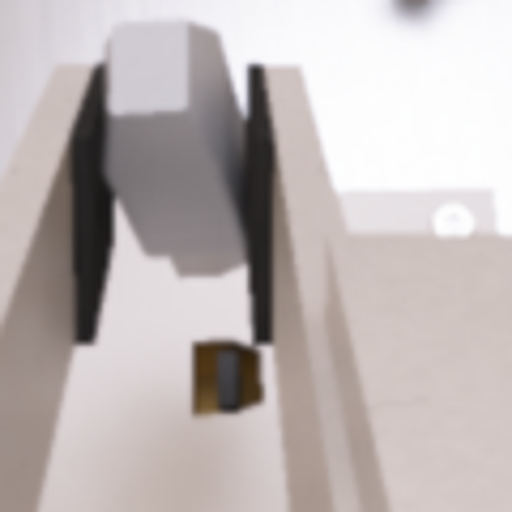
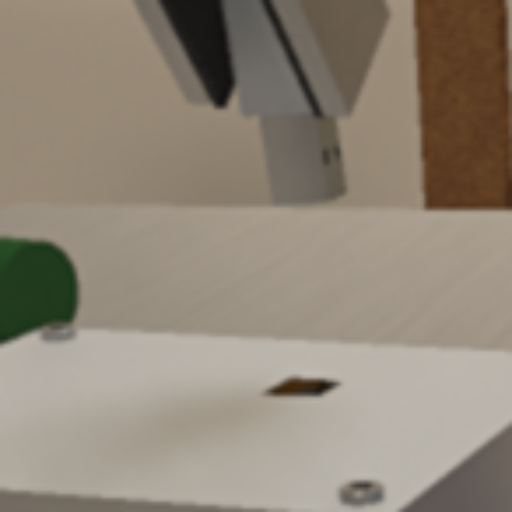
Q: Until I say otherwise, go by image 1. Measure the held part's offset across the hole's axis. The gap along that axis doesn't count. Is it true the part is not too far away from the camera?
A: No
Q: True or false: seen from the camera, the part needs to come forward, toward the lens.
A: True
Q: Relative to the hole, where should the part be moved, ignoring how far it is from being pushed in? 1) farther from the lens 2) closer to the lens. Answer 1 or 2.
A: 2
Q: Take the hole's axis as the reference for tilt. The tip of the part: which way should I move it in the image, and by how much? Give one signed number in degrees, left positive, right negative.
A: 5.1°
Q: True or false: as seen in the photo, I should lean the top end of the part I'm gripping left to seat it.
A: False
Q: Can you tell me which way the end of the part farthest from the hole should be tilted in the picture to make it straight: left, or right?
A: Right
